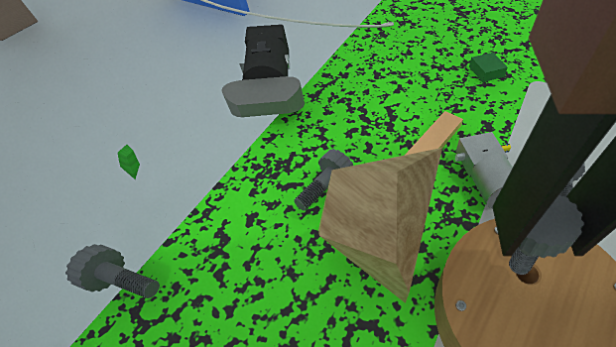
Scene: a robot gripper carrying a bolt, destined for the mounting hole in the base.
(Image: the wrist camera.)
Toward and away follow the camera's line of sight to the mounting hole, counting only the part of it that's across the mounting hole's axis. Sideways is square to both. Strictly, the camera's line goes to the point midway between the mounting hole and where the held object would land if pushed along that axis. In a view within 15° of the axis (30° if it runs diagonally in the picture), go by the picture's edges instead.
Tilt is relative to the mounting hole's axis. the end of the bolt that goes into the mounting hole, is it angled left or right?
right
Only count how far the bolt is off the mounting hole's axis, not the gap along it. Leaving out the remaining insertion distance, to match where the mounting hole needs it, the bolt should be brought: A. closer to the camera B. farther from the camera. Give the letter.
B
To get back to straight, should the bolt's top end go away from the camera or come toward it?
Away
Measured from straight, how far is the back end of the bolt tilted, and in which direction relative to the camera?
5°, toward the camera
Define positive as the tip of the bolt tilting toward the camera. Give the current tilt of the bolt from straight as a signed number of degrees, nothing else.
-5
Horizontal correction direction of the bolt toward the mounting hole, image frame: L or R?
R
